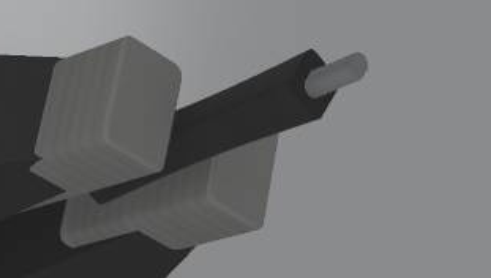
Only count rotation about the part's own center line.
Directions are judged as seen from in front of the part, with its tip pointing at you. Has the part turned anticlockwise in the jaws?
no
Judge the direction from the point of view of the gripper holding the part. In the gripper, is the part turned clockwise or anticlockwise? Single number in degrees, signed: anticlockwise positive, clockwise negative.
24
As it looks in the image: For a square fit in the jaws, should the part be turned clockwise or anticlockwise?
anticlockwise
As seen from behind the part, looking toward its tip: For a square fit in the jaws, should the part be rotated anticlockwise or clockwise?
clockwise
